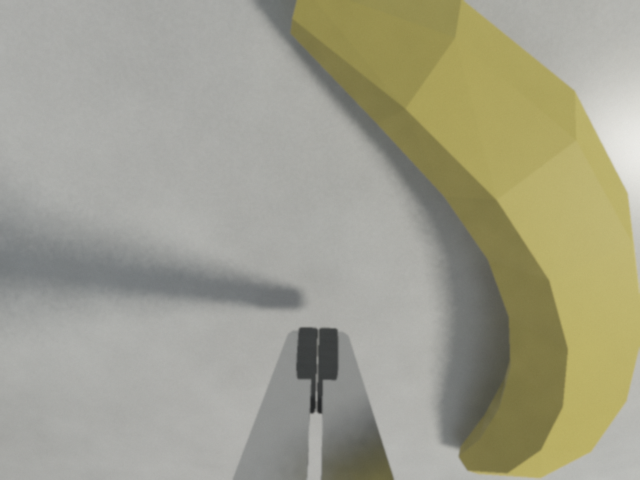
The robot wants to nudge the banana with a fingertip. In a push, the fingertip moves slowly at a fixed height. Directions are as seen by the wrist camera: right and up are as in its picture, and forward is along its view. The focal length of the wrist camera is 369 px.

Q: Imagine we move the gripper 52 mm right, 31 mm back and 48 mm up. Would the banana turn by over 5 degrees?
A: Yes.

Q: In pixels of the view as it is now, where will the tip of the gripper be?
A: (570, 140)

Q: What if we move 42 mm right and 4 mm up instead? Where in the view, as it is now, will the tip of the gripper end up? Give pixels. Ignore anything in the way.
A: (464, 323)

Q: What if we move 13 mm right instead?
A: (363, 336)

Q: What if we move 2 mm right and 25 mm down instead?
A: (325, 422)
